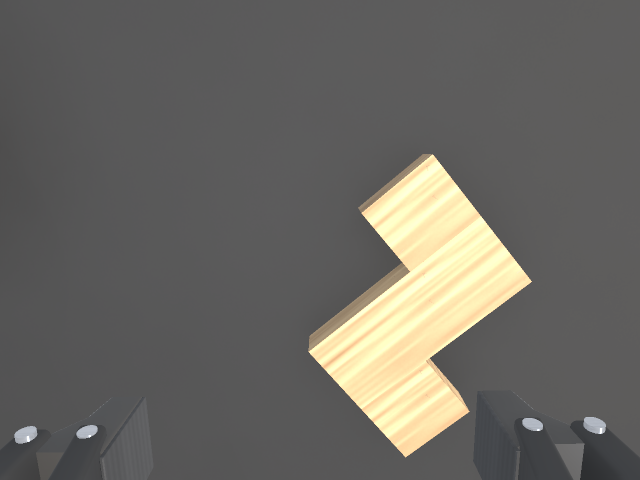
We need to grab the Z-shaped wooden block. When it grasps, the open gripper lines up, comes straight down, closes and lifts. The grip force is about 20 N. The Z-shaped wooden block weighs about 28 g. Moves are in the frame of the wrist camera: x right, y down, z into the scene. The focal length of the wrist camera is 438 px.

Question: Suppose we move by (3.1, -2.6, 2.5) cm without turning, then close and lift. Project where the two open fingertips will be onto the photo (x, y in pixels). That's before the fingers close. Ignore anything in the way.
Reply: (266, 328) and (538, 323)

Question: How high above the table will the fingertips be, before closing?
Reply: 0.9 cm

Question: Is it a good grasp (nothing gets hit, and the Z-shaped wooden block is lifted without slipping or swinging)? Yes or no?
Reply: Yes

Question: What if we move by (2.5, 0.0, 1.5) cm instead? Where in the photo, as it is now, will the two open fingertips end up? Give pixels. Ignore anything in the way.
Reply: (241, 412) and (534, 407)

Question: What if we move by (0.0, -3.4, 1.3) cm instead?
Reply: (165, 309) and (461, 304)

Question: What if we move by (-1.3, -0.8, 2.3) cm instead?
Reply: (138, 378) and (413, 374)

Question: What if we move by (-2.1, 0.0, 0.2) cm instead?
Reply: (84, 429) and (404, 423)

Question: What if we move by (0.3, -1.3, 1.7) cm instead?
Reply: (179, 370) and (466, 365)
